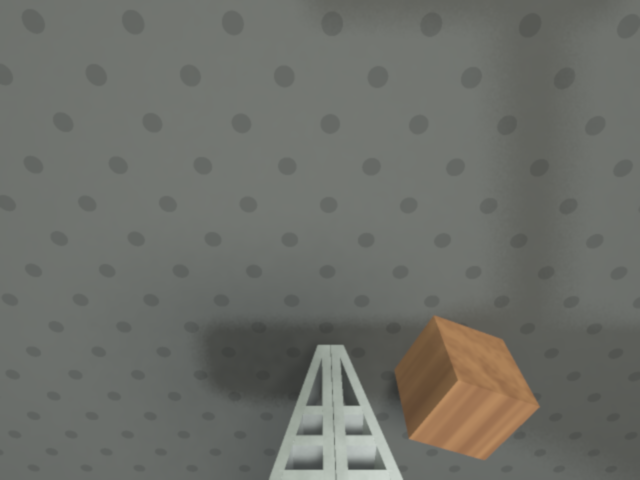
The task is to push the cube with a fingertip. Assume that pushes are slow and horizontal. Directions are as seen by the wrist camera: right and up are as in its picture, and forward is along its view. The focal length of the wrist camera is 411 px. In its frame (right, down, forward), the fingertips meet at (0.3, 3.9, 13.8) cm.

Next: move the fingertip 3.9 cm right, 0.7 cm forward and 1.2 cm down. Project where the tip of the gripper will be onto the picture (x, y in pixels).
(441, 385)

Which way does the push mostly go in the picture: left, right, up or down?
right

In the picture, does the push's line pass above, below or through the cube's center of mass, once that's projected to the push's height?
Below it

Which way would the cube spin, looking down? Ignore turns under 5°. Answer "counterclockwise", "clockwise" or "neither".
counterclockwise
